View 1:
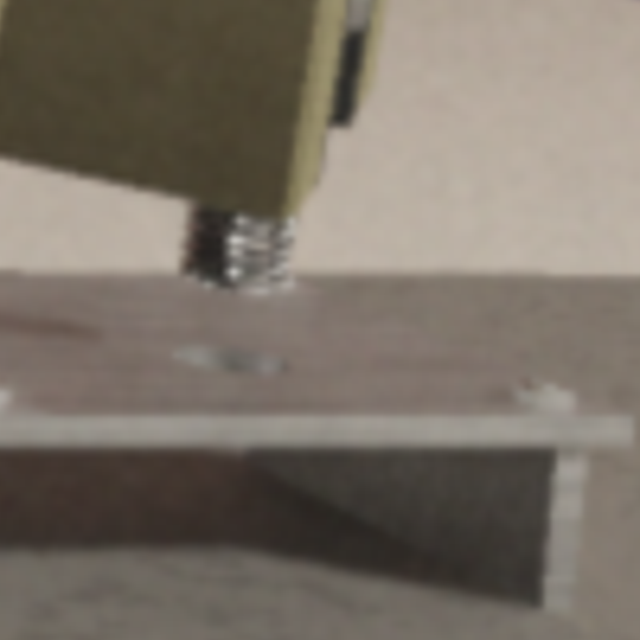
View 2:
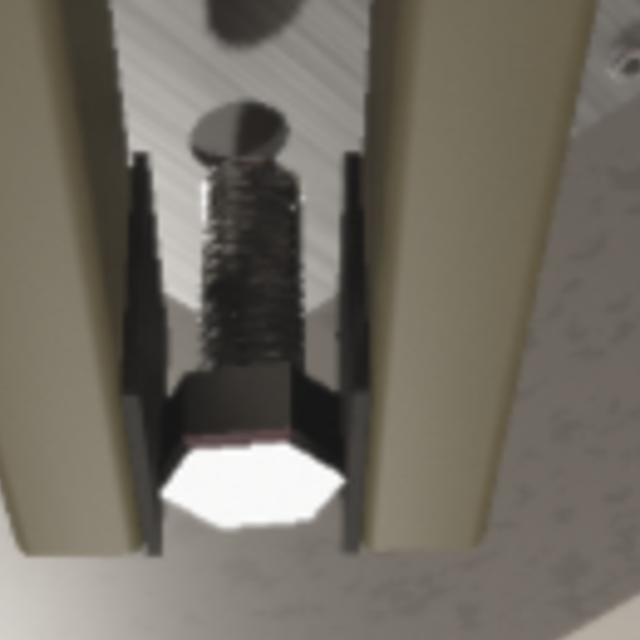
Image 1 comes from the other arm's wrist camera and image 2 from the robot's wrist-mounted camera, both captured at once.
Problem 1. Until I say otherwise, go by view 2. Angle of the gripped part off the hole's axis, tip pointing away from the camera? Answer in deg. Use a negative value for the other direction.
-3.7
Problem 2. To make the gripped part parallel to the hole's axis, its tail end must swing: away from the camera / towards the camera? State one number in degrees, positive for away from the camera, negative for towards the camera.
-3.7
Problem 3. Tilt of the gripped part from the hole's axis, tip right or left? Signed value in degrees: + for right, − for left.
11.0
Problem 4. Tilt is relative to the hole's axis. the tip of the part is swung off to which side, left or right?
right
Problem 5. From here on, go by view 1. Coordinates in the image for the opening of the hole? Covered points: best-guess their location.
(233, 360)
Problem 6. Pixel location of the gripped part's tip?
(231, 275)
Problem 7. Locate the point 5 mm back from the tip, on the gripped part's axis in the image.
(240, 222)
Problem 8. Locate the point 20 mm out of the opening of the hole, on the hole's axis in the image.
(253, 137)
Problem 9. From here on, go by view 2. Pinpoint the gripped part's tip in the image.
(252, 185)
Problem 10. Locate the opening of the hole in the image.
(239, 137)
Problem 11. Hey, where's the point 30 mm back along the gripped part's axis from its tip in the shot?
(252, 454)
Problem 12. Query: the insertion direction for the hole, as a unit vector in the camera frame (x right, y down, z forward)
[-0.23, -0.77, 0.60]
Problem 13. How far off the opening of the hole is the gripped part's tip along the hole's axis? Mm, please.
8 mm
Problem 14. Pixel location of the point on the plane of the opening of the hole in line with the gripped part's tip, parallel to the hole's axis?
(239, 132)
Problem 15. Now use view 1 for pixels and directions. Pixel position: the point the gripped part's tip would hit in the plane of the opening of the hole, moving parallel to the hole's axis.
(224, 358)
